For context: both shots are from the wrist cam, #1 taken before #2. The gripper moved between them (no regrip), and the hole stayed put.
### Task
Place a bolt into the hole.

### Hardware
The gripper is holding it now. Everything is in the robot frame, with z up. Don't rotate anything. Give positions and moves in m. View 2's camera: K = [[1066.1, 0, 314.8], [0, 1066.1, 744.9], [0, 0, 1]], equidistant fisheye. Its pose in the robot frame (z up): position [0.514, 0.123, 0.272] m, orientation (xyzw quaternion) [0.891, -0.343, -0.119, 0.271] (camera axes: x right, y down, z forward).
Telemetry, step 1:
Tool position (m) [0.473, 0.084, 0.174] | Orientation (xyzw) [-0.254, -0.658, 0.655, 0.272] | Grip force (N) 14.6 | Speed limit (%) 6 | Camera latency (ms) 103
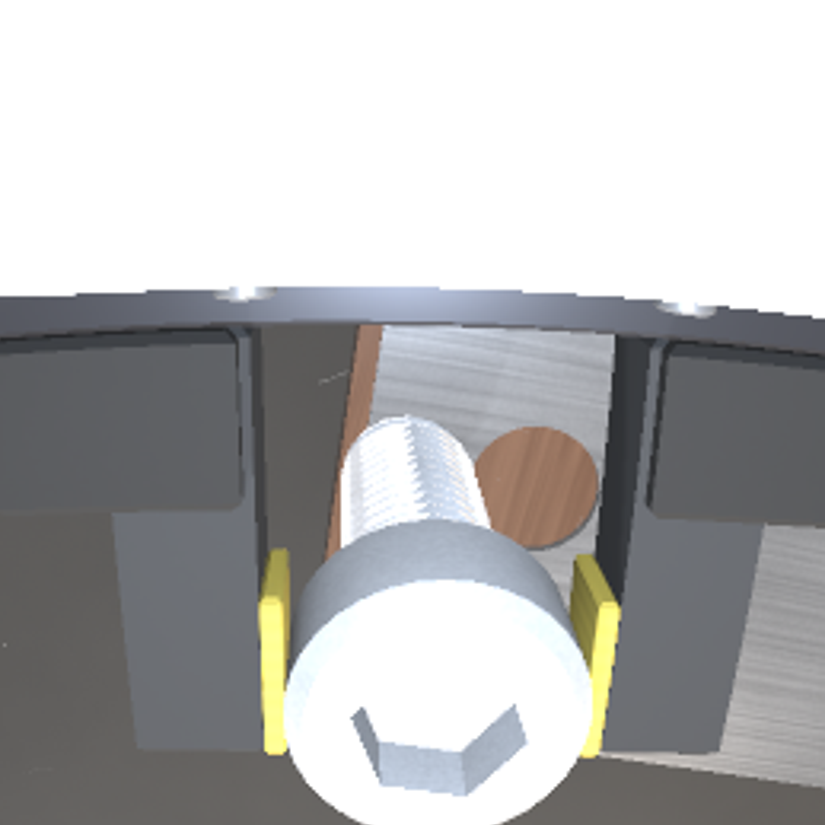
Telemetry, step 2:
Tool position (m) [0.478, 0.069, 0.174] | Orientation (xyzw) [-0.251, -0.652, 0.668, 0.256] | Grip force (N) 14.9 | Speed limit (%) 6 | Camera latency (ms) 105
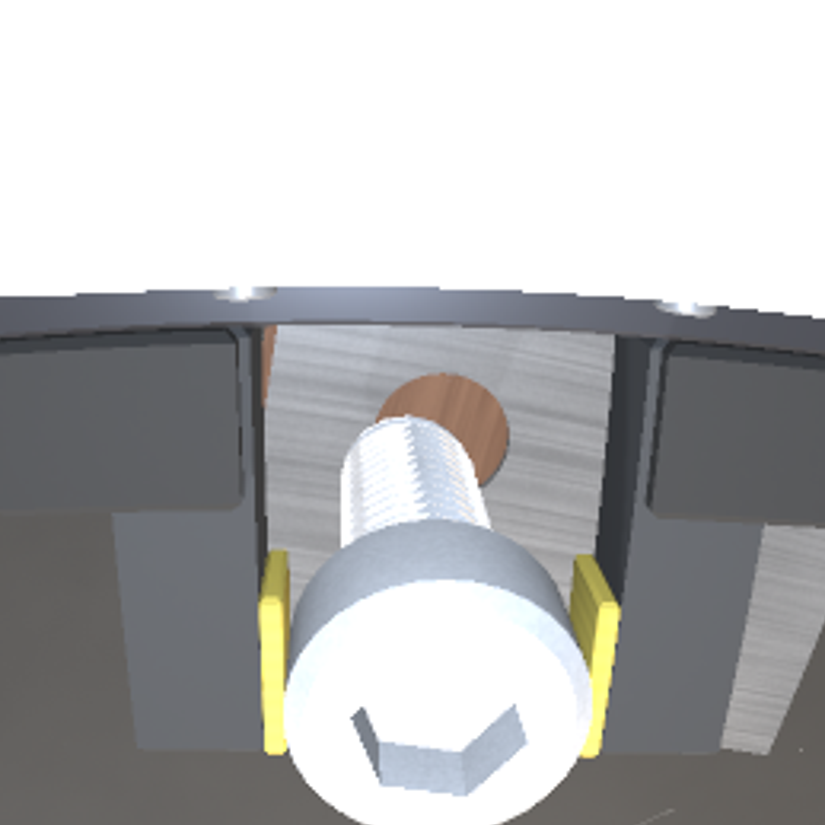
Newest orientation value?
[-0.251, -0.652, 0.668, 0.256]
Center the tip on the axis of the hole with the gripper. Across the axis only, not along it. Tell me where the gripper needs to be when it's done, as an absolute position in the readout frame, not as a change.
[0.485, 0.068, 0.174]
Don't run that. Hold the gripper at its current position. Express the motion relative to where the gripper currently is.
[0.000, 0.000, 0.000]
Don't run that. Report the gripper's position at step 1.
[0.473, 0.084, 0.174]
